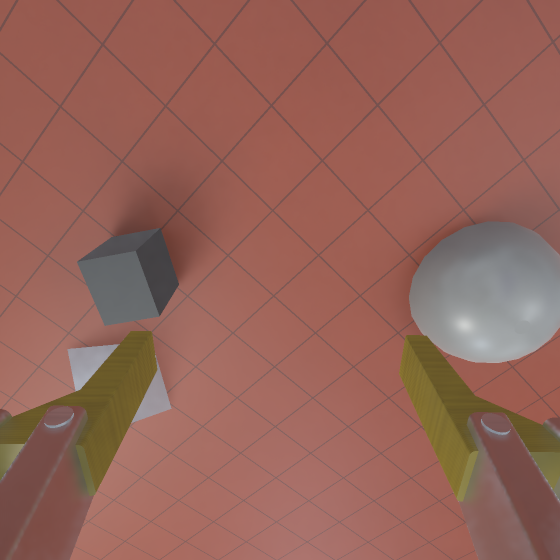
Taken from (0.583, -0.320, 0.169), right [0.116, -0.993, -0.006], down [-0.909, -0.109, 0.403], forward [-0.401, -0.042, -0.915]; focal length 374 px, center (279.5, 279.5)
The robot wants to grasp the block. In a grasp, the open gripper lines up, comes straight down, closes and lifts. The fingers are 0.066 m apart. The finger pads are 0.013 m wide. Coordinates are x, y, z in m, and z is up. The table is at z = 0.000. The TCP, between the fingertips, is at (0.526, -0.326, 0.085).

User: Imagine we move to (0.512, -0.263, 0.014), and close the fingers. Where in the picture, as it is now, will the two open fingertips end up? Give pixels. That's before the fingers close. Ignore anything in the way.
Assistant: (61, 269) and (209, 272)

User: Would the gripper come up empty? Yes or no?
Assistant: No

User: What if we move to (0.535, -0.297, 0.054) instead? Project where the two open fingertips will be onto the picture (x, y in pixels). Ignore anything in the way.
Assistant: (94, 262) and (294, 265)

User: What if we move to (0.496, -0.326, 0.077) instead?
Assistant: (164, 413) and (372, 416)

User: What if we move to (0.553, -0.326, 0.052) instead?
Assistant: (185, 219) and (393, 222)

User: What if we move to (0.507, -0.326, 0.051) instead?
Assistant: (184, 339) and (363, 342)

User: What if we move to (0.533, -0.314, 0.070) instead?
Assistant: (129, 297) and (353, 301)

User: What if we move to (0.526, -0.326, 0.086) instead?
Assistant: (154, 353) and (402, 356)

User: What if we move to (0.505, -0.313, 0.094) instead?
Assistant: (96, 428) and (344, 432)
